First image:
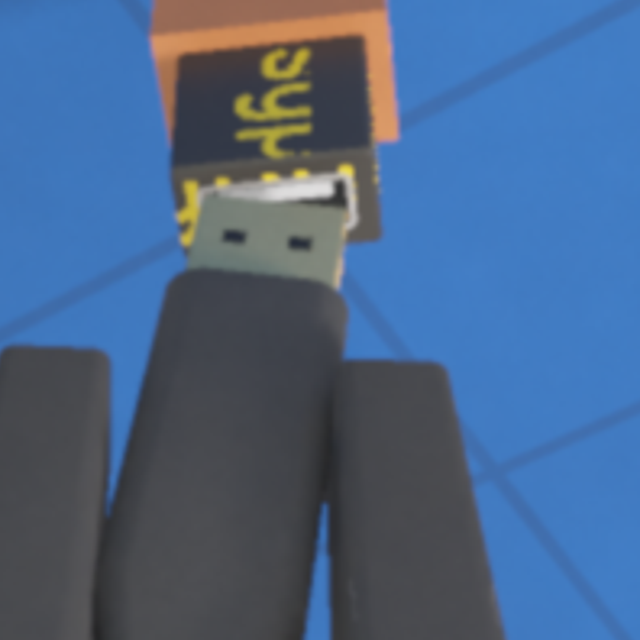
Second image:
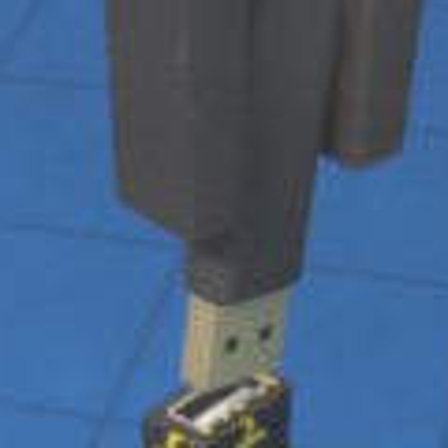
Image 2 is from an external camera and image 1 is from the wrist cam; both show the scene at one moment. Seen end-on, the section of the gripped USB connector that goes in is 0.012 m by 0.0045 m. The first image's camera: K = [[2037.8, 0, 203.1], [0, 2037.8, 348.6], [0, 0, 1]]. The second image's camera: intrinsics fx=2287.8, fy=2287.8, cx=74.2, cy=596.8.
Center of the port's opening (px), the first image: (276, 207)
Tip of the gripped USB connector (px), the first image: (273, 221)
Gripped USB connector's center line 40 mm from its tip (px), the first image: (207, 563)
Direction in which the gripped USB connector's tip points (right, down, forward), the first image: [0.14, -0.63, 0.77]
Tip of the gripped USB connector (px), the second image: (230, 373)
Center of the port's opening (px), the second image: (218, 397)
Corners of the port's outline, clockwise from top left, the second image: (170, 412), (234, 368), (265, 382), (201, 427)
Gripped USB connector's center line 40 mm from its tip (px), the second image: (271, 51)
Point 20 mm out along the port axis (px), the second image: (223, 253)
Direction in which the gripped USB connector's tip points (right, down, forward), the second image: [-0.07, 0.81, 0.58]
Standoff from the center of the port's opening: 0.41 cm
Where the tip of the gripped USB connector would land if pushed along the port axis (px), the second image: (228, 402)
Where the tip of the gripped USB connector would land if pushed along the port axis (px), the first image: (273, 193)

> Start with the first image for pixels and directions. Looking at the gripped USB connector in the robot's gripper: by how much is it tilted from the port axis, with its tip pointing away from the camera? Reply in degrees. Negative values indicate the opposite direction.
0

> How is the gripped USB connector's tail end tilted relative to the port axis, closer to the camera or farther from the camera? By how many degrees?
0°

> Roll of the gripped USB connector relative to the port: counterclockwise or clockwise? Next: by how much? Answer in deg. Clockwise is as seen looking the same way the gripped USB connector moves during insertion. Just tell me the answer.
Clockwise, 10°

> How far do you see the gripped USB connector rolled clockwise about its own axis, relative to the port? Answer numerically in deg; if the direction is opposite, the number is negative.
10

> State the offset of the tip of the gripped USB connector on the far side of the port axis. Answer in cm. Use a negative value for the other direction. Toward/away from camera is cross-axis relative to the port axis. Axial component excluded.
-0.15

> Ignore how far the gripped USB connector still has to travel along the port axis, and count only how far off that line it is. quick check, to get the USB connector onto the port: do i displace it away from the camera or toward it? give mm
away from the camera, 1.5 mm

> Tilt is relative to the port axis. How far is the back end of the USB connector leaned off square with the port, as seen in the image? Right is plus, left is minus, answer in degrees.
-7°

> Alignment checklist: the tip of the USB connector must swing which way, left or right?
left
